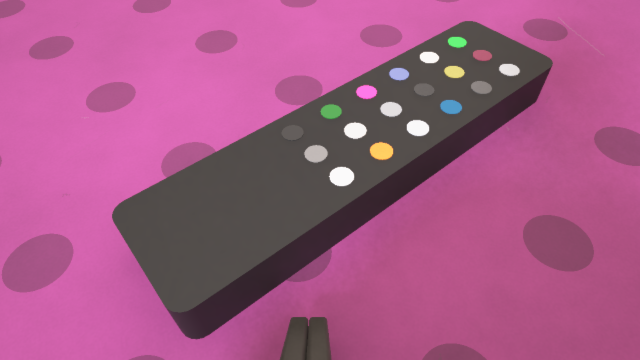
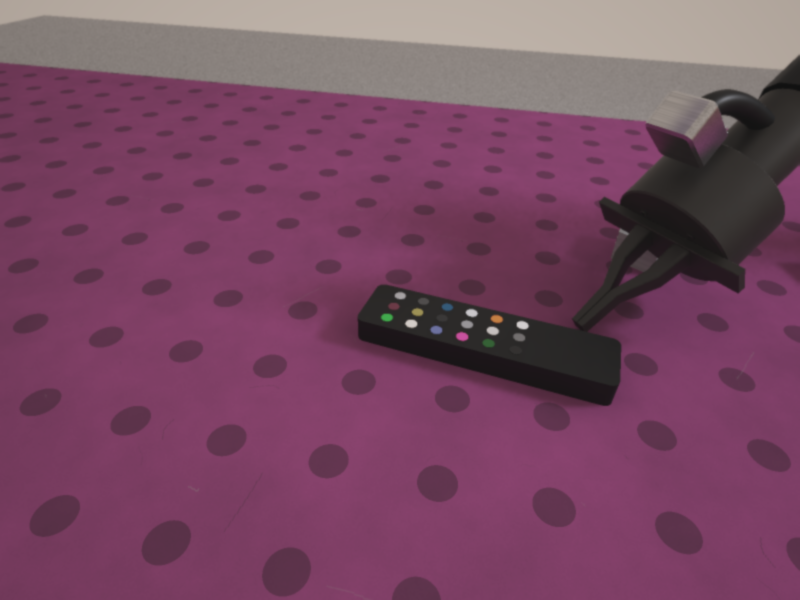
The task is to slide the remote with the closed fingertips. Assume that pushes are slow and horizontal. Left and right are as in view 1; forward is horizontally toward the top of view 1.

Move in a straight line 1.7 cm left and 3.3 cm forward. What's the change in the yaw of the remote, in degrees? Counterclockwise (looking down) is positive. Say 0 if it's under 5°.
-13

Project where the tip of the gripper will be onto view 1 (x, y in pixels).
[254, 228]

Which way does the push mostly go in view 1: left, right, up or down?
up
